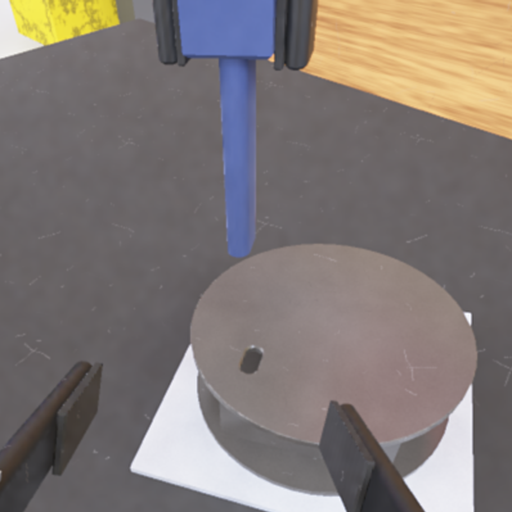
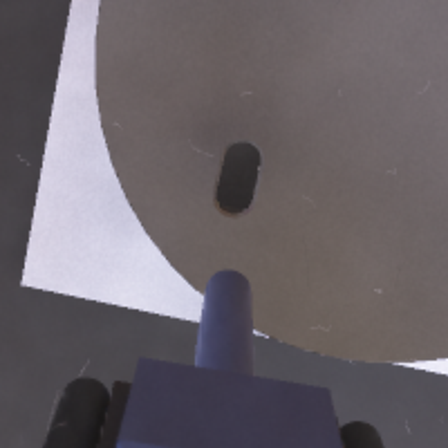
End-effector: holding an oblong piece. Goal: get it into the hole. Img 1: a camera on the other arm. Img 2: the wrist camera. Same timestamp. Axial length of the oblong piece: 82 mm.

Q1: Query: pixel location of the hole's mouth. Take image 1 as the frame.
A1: (251, 359)
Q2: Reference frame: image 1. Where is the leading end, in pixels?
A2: (241, 243)
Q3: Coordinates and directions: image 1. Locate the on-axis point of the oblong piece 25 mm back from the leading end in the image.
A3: (240, 170)
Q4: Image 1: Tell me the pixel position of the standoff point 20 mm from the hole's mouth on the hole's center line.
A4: (251, 327)
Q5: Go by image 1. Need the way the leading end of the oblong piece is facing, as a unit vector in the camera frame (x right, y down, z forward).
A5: [0.07, 0.68, 0.73]
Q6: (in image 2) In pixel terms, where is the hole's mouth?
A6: (238, 178)
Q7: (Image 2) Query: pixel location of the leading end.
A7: (224, 315)
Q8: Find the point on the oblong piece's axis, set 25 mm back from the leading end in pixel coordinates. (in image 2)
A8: (222, 366)
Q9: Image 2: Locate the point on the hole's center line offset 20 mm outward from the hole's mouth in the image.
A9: (239, 196)
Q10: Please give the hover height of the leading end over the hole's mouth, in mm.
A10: 67.9 mm
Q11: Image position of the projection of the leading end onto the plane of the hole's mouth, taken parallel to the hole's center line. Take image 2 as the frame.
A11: (225, 225)
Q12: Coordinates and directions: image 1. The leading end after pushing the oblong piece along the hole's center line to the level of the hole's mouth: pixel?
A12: (243, 376)
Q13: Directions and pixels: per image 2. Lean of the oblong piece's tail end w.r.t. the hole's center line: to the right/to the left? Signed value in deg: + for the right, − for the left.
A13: -0.5
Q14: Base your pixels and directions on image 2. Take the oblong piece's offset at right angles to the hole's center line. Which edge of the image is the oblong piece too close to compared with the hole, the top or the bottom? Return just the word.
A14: bottom
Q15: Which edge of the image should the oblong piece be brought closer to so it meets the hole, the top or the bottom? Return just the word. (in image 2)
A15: top
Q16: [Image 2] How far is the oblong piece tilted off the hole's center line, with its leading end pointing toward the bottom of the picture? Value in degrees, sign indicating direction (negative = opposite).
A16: 0.1
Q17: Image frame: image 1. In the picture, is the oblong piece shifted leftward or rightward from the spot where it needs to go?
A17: It's shifted leftward.
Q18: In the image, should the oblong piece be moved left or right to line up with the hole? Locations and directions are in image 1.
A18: Right
